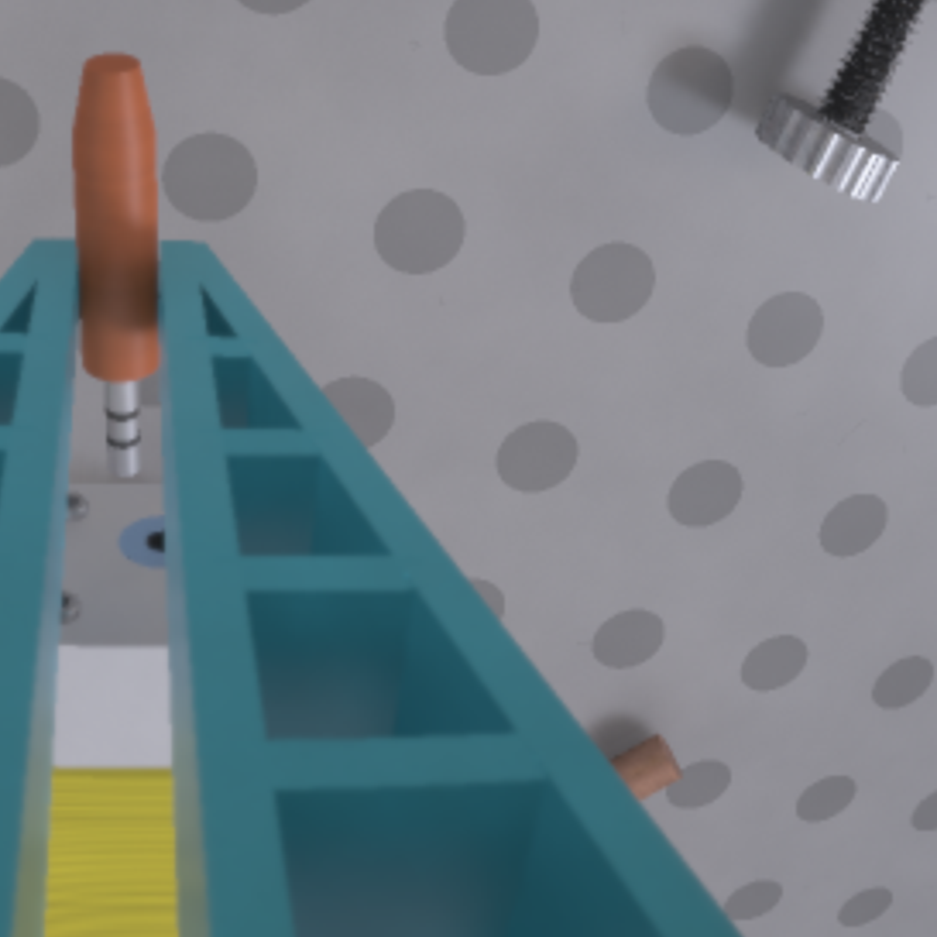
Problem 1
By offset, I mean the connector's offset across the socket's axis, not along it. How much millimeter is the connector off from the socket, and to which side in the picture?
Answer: 4.1 mm to the left
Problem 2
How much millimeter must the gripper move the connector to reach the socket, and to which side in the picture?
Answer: 4.1 mm to the right
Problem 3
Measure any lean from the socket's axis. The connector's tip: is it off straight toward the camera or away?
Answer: Away, by 5°.
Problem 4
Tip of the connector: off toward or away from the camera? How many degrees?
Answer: Away, 5°
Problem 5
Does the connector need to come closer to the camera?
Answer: Yes.
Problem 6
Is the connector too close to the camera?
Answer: No.
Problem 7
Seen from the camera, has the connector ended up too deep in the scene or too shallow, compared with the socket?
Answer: Too deep
